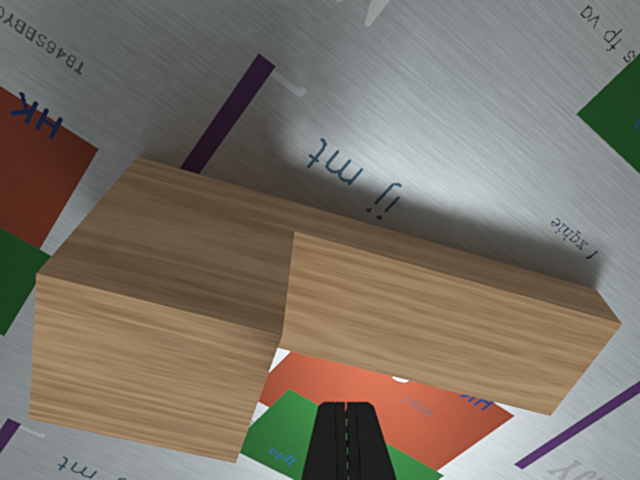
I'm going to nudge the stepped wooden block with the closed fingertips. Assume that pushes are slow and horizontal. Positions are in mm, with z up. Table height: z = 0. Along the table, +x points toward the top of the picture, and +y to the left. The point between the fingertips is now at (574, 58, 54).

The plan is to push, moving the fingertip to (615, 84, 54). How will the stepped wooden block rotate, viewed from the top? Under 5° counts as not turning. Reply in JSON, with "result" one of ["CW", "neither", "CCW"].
{"result": "CCW"}
